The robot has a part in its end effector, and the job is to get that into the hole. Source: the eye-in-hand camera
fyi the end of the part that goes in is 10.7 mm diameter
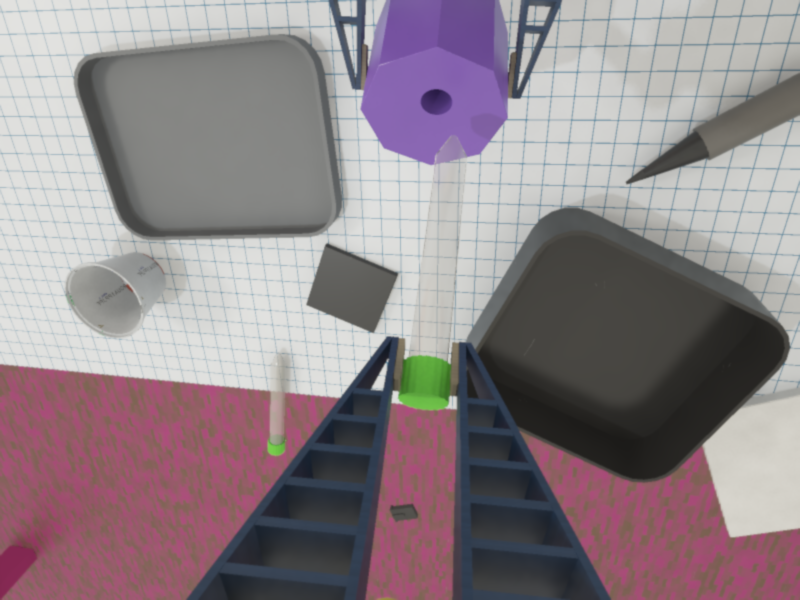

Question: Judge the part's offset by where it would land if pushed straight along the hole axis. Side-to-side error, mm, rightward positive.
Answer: 6.9 mm

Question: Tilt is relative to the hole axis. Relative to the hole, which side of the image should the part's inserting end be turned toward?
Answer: Left

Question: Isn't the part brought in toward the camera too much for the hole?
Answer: No

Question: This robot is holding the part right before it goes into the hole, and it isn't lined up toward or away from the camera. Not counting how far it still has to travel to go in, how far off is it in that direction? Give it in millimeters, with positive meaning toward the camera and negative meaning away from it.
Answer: -3.0 mm

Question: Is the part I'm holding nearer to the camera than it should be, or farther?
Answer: It's farther than it should be.
